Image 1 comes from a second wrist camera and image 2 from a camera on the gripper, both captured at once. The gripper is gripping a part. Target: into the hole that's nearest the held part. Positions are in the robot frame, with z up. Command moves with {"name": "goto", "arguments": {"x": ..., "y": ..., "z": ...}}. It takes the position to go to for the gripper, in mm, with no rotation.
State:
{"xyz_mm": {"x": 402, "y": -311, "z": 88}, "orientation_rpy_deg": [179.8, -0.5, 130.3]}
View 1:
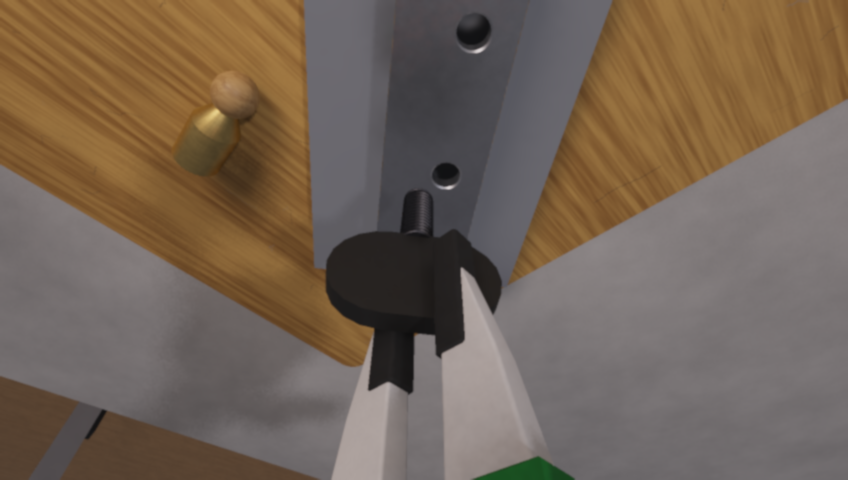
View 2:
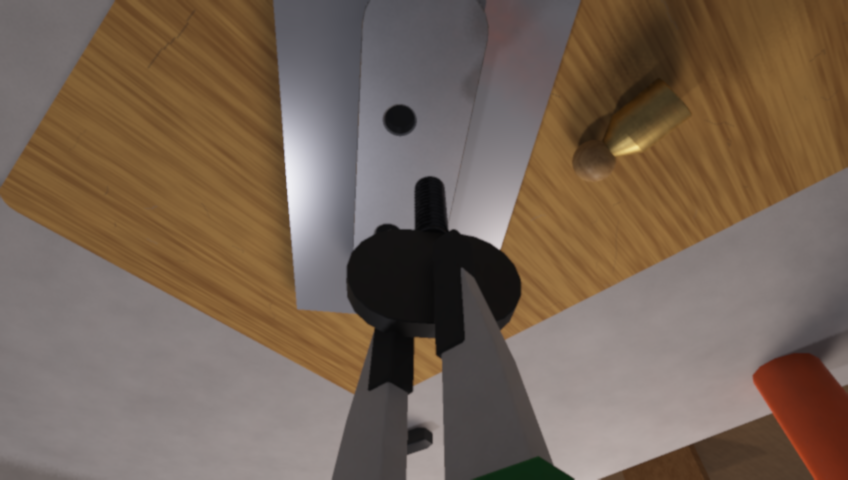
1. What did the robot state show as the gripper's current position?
{"x": 402, "y": -311, "z": 88}
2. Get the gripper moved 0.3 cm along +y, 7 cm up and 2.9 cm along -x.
{"name": "goto", "arguments": {"x": 373, "y": -308, "z": 158}}
